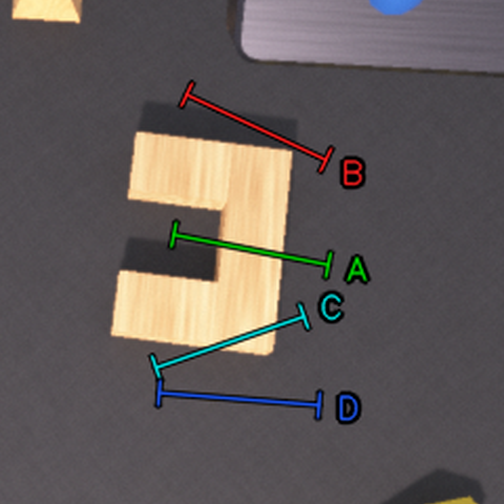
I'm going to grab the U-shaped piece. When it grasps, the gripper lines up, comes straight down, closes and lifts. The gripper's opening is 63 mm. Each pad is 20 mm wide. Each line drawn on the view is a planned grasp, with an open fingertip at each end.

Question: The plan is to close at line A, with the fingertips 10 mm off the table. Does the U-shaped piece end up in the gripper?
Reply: Yes.
